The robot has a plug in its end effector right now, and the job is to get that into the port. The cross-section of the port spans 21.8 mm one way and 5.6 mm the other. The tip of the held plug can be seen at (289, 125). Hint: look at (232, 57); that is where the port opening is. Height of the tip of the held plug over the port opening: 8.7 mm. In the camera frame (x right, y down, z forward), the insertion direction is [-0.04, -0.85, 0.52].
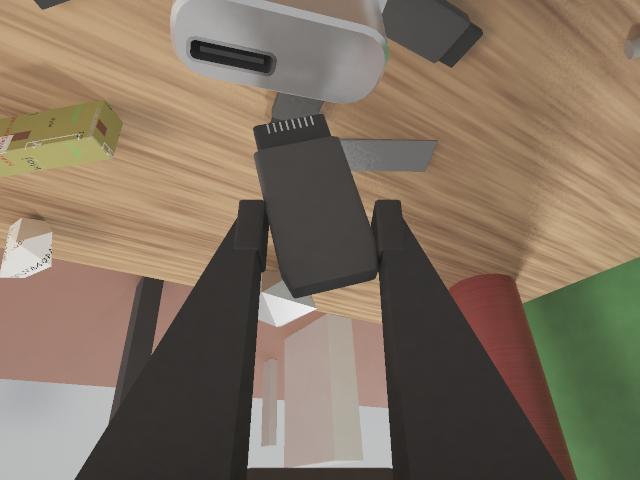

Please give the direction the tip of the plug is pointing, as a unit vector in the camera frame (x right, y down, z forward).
[-0.25, -0.86, 0.44]
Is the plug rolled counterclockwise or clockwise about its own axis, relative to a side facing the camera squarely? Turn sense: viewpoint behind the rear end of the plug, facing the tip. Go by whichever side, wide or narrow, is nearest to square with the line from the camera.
clockwise
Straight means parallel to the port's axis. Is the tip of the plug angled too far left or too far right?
Too far left
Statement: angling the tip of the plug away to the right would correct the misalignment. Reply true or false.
true
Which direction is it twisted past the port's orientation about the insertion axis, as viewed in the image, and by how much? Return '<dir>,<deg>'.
counterclockwise,15.4
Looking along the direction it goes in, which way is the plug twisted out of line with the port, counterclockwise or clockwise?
It's twisted 15.4° counterclockwise out of line.
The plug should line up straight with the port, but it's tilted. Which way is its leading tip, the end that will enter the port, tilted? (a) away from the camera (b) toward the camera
b
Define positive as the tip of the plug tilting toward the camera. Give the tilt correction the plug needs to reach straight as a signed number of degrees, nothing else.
-2.2
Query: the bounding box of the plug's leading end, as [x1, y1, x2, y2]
[252, 113, 324, 136]
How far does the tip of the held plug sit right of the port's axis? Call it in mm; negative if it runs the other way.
16.8
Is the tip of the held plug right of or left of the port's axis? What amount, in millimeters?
16.8 mm right
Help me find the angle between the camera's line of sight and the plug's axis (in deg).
47.8
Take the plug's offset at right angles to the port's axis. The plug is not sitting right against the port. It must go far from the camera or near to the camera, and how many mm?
Near to the camera, by 14.4 mm.
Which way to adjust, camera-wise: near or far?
Near.
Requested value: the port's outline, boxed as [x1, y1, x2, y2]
[190, 40, 272, 72]
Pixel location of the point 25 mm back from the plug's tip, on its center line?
(309, 194)
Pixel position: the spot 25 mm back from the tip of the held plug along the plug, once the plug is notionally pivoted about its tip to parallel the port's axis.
(289, 192)
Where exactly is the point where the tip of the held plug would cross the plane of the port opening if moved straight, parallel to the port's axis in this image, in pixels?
(289, 105)
